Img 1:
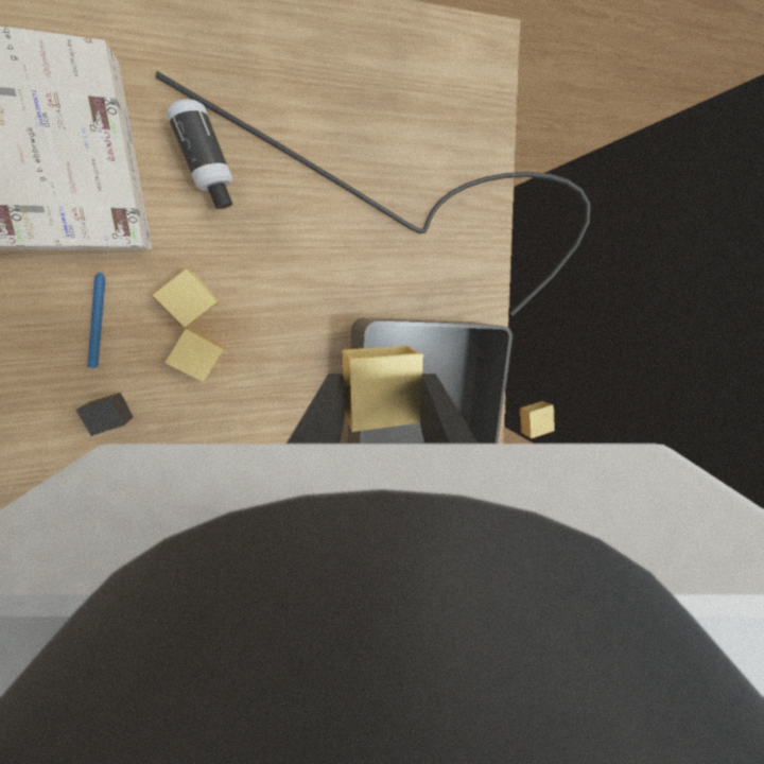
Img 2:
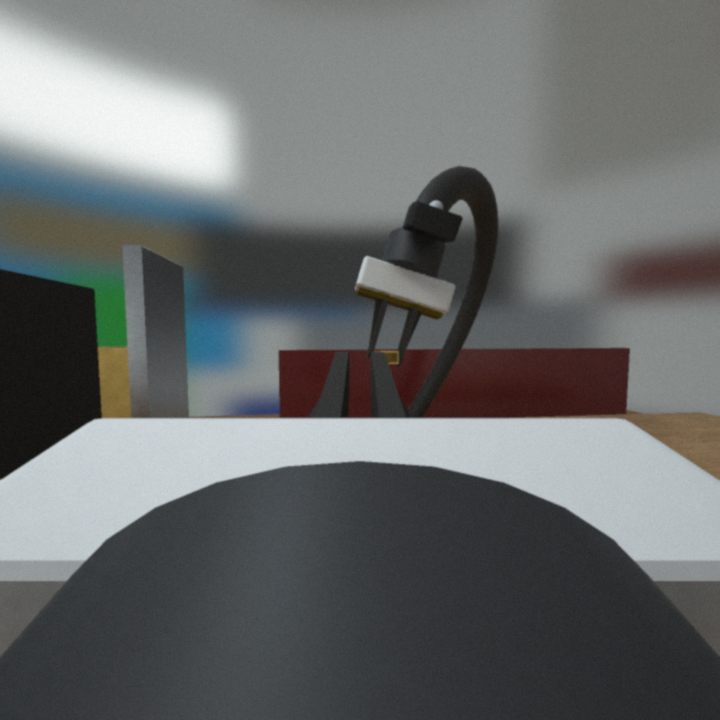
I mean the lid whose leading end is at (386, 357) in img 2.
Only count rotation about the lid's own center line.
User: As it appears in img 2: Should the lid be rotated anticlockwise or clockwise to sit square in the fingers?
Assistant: Clockwise
